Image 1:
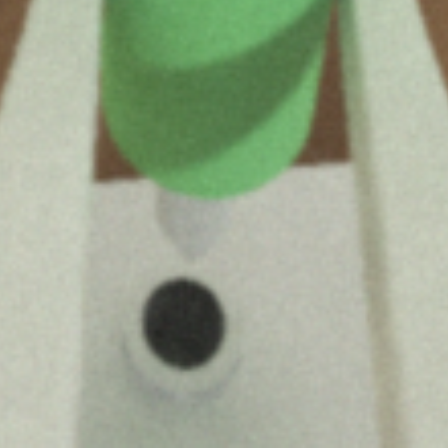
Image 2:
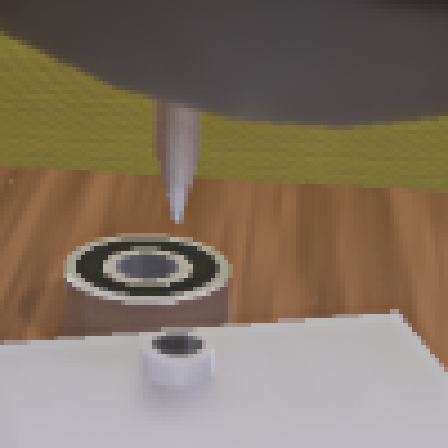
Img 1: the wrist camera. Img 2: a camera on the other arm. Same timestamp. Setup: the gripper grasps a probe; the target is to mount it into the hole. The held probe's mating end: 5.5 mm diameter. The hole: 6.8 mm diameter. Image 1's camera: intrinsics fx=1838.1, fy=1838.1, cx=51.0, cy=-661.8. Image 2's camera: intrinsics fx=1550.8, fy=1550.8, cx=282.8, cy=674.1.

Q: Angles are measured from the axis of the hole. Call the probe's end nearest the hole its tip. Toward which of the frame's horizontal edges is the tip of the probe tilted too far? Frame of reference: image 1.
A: Toward the bottom edge
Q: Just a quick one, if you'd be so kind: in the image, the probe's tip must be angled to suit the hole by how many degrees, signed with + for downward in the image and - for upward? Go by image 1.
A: -5°
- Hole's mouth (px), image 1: (183, 323)
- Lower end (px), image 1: (190, 256)
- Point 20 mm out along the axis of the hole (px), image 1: (194, 243)
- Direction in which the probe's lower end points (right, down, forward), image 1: [0.01, 0.74, 0.67]
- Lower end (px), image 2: (177, 221)
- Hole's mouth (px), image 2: (177, 344)
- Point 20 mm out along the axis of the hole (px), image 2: (178, 198)
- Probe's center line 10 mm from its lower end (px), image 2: (177, 140)
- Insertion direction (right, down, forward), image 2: [-0.05, 0.79, 0.61]
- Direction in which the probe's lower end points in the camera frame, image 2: [-0.03, 0.84, 0.54]
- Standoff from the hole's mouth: 16.9 mm
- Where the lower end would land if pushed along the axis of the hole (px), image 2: (176, 344)
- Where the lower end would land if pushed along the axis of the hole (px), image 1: (181, 323)
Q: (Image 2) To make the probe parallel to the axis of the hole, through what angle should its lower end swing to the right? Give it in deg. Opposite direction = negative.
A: -1
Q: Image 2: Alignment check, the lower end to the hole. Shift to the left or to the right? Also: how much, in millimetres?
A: Right, 0.1 mm
